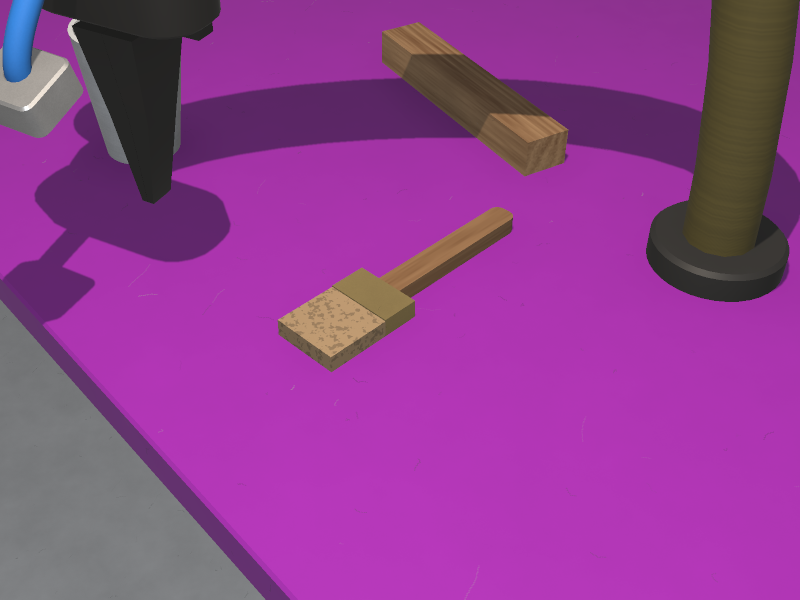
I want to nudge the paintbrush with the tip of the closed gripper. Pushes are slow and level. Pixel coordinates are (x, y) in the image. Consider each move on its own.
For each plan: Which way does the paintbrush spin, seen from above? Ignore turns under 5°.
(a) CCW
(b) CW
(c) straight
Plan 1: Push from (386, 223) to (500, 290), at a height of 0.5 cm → b
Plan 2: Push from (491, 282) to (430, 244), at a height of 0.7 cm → a
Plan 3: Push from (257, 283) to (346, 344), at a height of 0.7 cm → a
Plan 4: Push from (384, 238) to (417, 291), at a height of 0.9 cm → b
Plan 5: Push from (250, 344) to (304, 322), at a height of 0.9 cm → c
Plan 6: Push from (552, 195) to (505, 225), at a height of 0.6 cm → c
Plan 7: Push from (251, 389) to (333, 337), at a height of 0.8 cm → c
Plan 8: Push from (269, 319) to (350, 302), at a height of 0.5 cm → a
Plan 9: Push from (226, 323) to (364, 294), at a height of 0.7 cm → a
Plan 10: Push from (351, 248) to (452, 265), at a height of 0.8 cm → b
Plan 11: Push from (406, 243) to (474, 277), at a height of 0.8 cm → b
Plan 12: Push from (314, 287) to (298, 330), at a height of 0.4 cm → a
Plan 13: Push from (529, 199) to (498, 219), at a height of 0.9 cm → c
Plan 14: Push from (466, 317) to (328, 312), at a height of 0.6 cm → b
